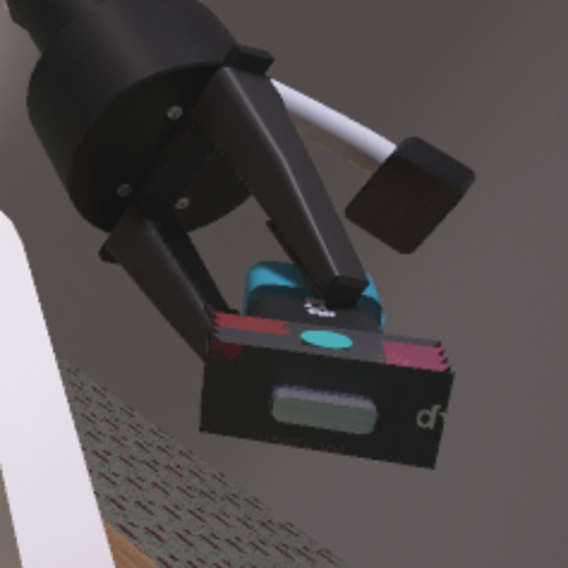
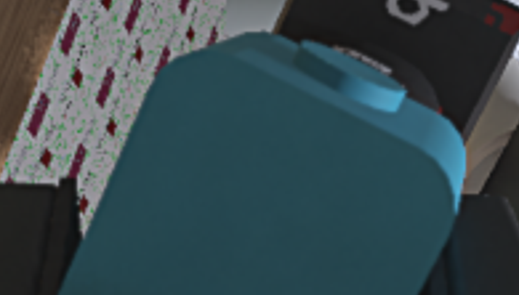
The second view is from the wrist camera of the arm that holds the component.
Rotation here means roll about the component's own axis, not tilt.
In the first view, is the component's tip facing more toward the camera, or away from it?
Toward

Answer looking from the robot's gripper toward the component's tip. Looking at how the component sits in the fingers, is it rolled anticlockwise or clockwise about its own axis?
Clockwise
